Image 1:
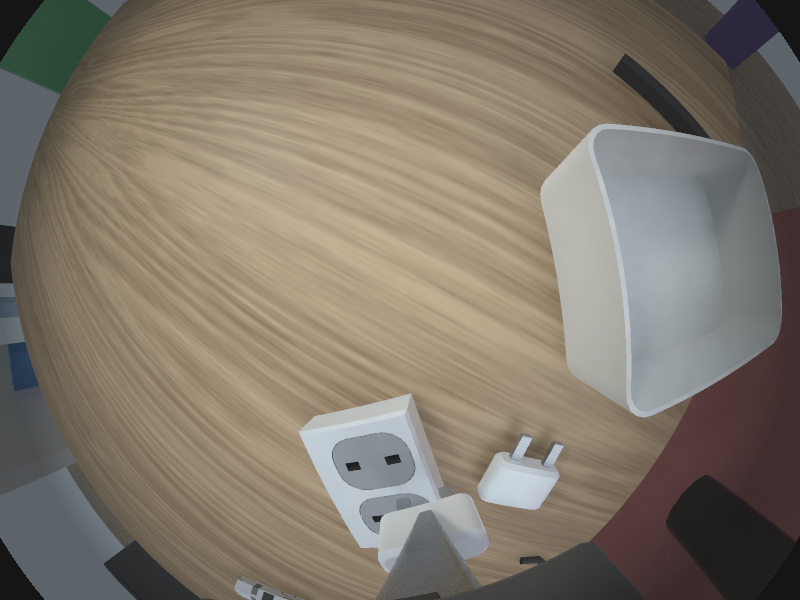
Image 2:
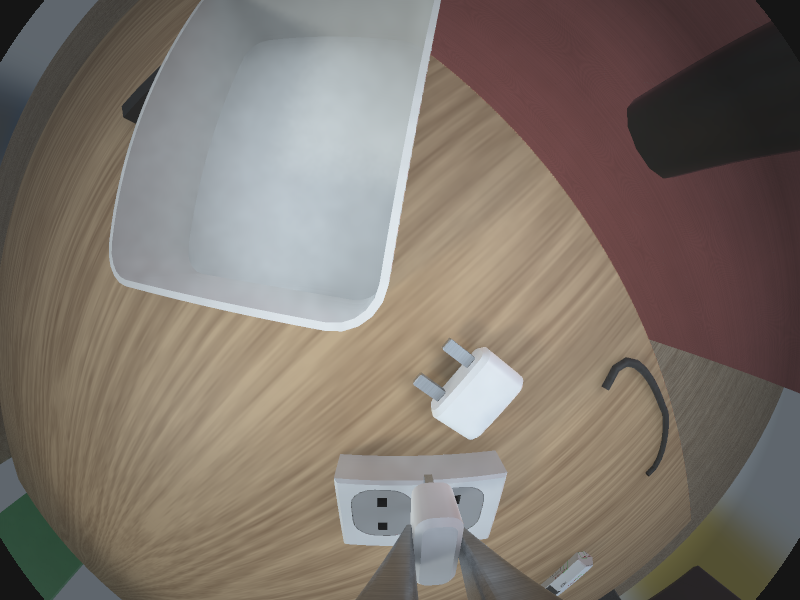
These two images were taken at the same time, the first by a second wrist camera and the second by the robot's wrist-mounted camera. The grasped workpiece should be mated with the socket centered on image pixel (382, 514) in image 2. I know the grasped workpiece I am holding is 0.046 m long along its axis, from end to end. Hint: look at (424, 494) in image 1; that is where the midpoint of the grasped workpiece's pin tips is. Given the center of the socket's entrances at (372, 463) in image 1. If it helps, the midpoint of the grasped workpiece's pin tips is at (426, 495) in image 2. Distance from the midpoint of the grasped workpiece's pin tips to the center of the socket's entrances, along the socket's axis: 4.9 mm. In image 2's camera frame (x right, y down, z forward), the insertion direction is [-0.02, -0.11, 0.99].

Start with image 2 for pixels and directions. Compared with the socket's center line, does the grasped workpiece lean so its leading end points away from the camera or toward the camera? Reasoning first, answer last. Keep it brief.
Leading end at (426, 495)
30 mm back along its center line: (433, 534)
If it were straight, that would be at (433, 540)
The difference has a component of 5.7 px toward the camera
At about 1.26 px/mm, that's 5.7 / 1.26 = 4.5 mm
Its tail end leans asin(4.5 / 30) = 9° that way, so its leading end points away from the camera
Answer: Away
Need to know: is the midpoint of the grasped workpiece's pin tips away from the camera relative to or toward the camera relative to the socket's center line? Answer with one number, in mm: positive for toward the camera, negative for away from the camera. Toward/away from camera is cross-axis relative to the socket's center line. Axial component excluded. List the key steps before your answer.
Image 2: leading end at (426, 495), socket at (382, 514)
Image 1: leading end at (424, 494), socket at (372, 463)
Let g be the gap along the axis, d the offset away from image 2's camera, and s the offset to the right in image 2
s ≈ 23.8 mm
In image 2 it looks -10.6 mm out along the axis: 0.76 g + 0.65 d - 0.06 s = -10.6
In image 1 it looks 30.5 mm across the axis (right is positive): -0.76 d + 0.65 s = 30.5
Solving: g = 4.8 mm, d = -19.8 mm
Answer: 19.8
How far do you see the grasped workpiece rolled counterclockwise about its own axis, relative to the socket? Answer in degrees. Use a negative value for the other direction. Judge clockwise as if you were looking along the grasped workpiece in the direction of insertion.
0
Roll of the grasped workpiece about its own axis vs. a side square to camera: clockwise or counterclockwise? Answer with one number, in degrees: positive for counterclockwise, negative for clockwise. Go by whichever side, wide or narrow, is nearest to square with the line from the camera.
-10
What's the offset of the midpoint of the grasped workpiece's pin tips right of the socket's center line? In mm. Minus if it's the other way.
23.8
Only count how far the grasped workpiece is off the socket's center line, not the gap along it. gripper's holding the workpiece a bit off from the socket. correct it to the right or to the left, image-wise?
to the left
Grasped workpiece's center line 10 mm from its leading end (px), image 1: (426, 506)
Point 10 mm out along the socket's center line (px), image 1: (368, 474)
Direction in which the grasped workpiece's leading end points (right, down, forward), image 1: [-0.01, 0.04, 1.00]
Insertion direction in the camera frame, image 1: [0.13, -0.02, 0.99]
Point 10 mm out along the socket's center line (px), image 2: (381, 527)
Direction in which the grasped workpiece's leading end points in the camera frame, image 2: [-0.01, 0.04, 1.00]
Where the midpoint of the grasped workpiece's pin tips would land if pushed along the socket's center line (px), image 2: (425, 489)
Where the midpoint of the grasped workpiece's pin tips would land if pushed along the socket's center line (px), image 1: (425, 489)
